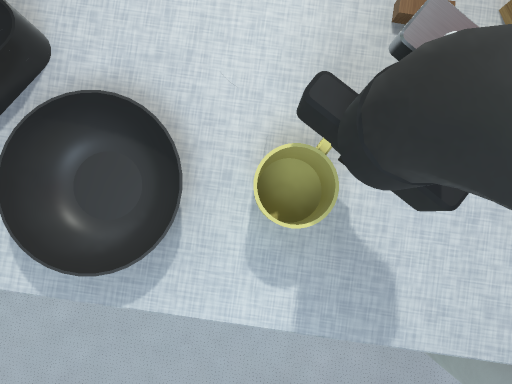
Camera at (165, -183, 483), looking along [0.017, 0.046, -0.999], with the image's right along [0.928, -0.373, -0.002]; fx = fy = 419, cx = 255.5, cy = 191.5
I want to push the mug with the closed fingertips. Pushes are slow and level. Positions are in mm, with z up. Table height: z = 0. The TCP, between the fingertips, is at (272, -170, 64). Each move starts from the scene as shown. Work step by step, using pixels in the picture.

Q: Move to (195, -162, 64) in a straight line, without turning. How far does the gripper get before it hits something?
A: Path of the gripper's tip: (351, 160) to (277, 181)
Height above the table: 64 mm to 64 mm
After 12 mm, a finger hits the mug at (327, 157).
Answer: About 12 mm

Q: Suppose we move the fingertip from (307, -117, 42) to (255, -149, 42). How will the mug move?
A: Center of mass: (295, 184)
Path: (357, 104) to (323, 150)
Looking along the push, its line passes 3 mm left of the center of mass.
That leaves almost no lever to turn it.
Answer: It slides along with almost no turn.

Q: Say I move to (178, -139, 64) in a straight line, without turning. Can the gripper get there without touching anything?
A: Path of the gripper's tip: (351, 160) to (252, 167)
Height above the table: 64 mm to 64 mm
After 13 mm, a finger hits the mug at (325, 155).
Answer: No.
